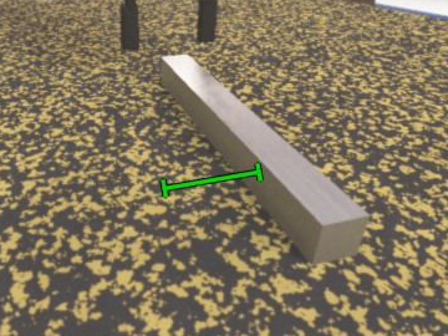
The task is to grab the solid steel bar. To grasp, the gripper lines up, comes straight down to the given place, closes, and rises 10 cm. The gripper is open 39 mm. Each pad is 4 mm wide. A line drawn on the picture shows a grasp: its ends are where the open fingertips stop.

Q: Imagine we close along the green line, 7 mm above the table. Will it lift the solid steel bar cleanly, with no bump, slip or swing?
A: No
